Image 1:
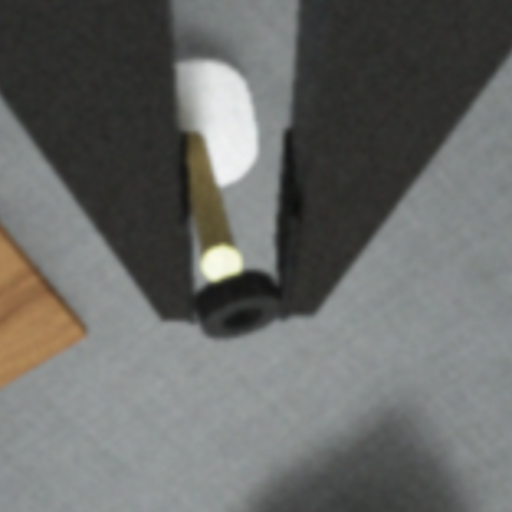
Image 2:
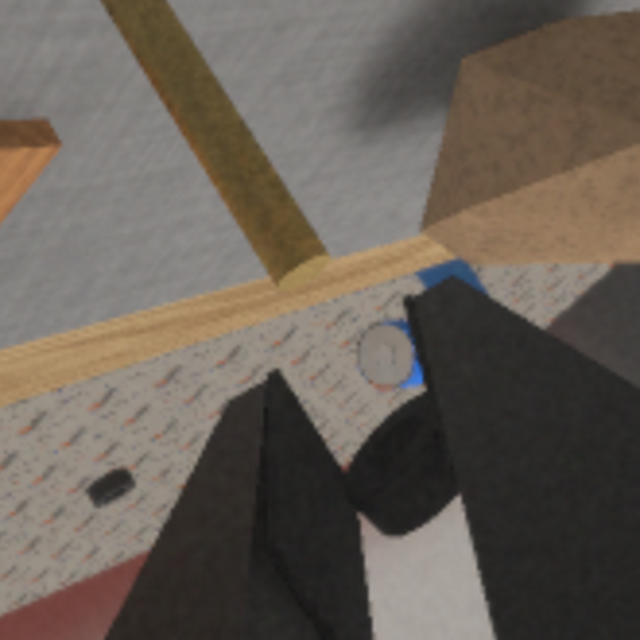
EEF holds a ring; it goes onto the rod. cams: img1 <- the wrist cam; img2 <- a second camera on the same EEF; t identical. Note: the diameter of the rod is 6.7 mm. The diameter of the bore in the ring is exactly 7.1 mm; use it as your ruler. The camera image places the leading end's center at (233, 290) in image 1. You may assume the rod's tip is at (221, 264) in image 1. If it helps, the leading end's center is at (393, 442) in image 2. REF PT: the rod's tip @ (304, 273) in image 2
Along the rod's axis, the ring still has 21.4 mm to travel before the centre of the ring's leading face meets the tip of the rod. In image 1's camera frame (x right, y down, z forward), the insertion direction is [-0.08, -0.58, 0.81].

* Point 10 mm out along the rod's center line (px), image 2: (353, 351)
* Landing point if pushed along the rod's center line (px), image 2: (281, 262)

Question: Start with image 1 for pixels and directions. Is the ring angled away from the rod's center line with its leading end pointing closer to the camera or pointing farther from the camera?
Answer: Closer
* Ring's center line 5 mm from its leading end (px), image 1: (241, 316)
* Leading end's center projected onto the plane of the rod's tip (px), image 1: (217, 228)
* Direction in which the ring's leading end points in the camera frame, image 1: [-0.25, -0.89, 0.38]
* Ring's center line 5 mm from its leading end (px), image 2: (428, 477)
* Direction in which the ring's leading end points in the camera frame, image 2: [-0.70, -0.70, -0.14]
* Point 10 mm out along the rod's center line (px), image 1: (228, 292)

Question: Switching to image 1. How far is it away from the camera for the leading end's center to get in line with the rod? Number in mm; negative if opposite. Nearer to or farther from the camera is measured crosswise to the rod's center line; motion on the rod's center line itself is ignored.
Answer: 7.6

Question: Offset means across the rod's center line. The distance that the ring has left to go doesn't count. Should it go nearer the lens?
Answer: No
